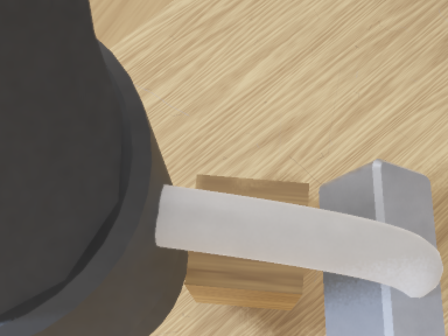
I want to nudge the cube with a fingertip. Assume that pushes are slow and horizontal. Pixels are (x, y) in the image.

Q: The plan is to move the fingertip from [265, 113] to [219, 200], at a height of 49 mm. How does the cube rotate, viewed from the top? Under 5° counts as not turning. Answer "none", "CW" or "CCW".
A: CCW
